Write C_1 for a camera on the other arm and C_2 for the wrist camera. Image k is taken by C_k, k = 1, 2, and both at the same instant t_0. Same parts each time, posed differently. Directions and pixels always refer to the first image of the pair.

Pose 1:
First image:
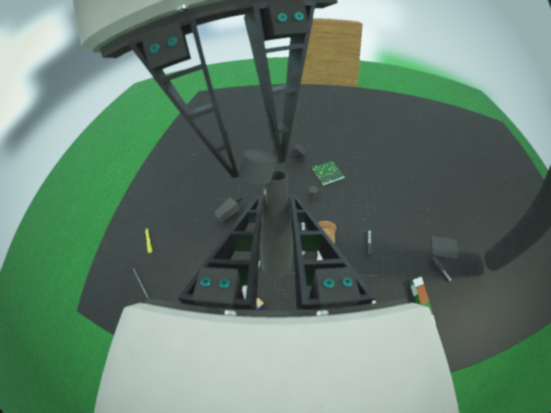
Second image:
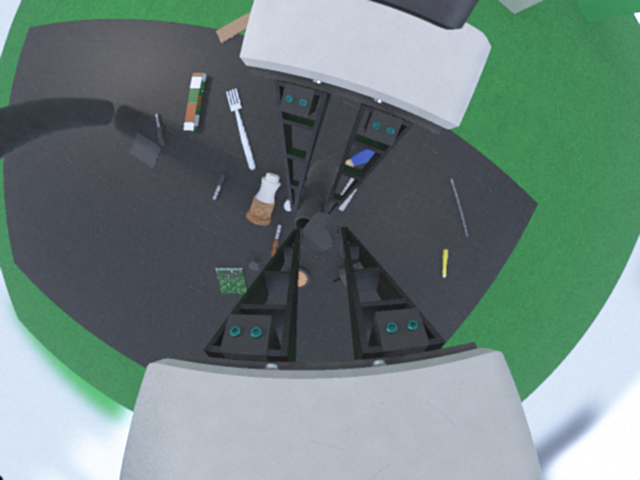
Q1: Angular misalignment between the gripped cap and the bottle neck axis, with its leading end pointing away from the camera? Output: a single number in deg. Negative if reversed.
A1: -3
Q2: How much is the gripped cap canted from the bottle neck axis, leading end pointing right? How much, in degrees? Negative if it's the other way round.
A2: -13
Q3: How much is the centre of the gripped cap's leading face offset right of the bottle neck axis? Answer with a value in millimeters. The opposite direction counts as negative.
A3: -13.1
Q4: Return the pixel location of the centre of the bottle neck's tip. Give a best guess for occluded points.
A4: (276, 175)
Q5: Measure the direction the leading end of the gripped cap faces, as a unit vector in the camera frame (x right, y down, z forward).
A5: [-0.22, 0.82, 0.53]

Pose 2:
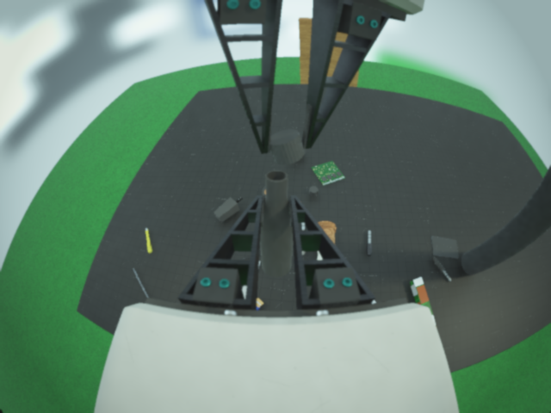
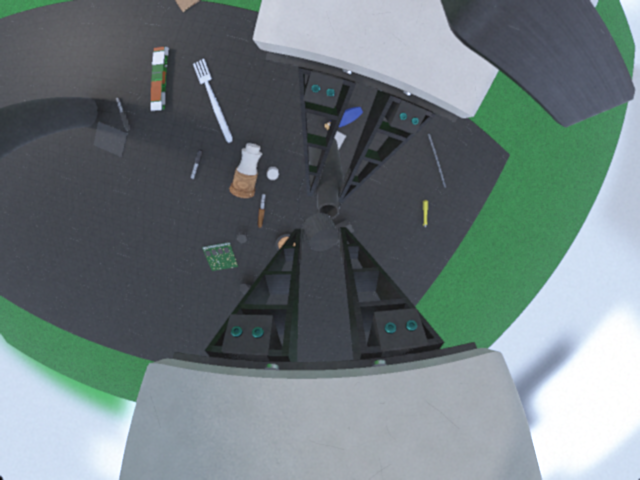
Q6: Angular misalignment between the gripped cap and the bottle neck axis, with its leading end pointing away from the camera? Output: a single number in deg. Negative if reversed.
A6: 7
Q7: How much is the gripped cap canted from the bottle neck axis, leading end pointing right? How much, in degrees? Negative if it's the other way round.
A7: 17
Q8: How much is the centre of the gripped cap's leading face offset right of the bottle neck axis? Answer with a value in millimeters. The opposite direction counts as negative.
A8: 8.0
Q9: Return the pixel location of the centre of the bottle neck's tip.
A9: (276, 175)
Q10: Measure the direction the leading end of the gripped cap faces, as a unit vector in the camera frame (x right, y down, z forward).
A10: [0.30, 0.71, 0.64]

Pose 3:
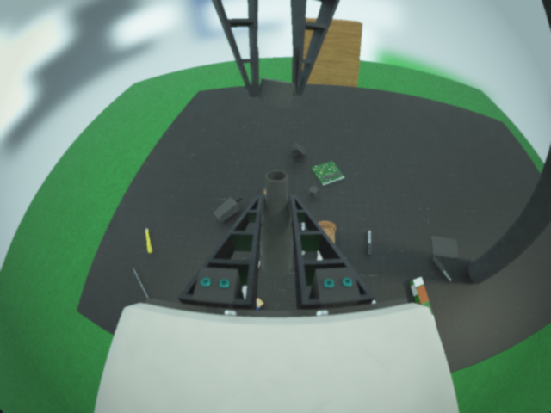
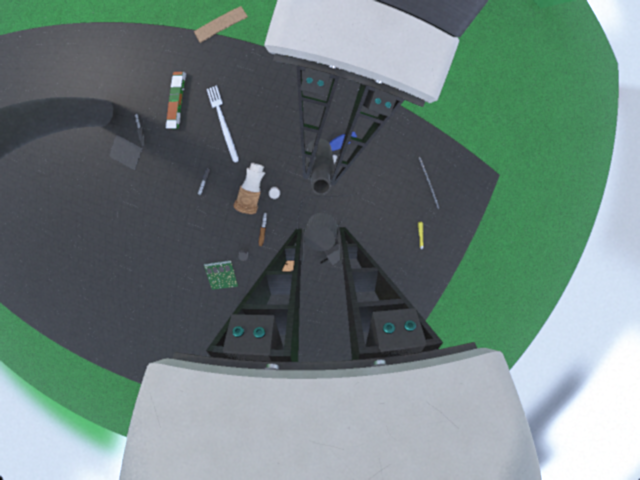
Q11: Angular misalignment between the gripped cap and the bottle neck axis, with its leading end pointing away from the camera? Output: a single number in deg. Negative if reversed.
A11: -1
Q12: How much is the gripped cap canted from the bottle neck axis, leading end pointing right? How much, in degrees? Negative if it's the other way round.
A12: -10
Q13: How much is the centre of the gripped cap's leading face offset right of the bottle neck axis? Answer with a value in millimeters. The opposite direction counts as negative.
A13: -1.6
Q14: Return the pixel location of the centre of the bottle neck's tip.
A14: (276, 175)
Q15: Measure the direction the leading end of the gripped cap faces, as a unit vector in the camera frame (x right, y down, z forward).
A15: [-0.18, 0.81, 0.56]

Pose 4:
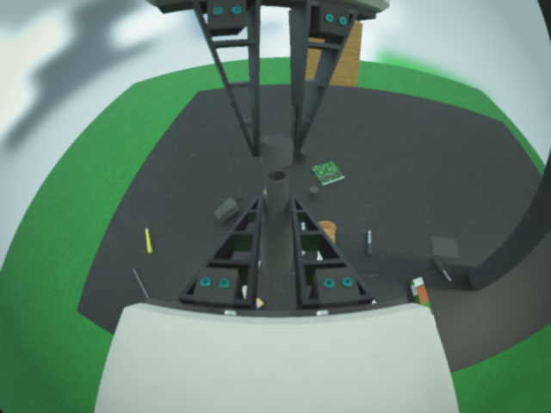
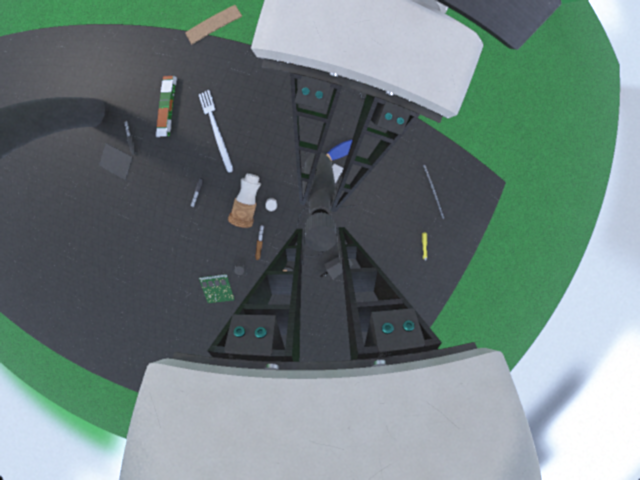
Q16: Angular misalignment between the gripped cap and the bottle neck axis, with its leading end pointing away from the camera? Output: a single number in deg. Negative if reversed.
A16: 0
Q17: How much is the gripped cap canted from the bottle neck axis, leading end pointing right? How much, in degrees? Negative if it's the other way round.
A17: 0
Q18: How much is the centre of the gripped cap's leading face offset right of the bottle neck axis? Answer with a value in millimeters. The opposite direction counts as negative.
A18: 0.0
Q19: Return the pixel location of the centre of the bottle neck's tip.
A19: (276, 175)
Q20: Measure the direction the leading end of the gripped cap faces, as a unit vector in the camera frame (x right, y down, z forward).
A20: [0.00, 0.81, 0.59]
